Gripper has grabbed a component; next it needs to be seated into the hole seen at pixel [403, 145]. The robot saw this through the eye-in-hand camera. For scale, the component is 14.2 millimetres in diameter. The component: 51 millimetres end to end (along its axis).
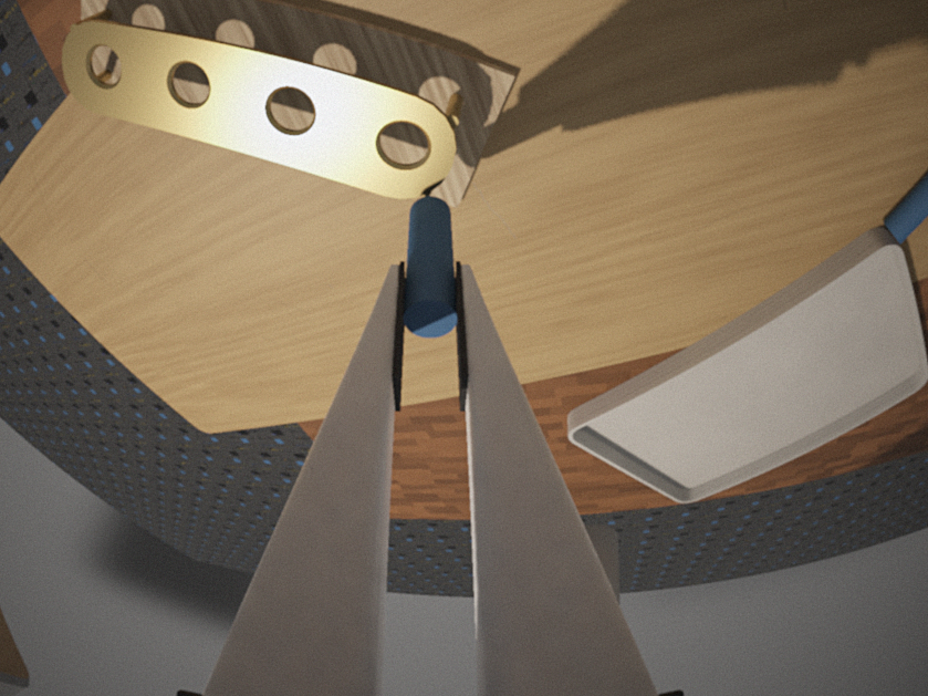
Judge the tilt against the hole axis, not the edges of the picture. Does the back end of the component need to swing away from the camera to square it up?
Yes
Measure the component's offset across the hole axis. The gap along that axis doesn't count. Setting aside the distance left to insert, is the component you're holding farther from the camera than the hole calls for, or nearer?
Farther
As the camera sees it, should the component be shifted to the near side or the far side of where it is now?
the near side
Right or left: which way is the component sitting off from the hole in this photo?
right
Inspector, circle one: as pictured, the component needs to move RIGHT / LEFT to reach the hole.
Left
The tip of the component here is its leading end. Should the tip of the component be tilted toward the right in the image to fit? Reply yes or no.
yes
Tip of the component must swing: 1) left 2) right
2
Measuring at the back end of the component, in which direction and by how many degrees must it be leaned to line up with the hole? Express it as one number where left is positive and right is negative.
+7°
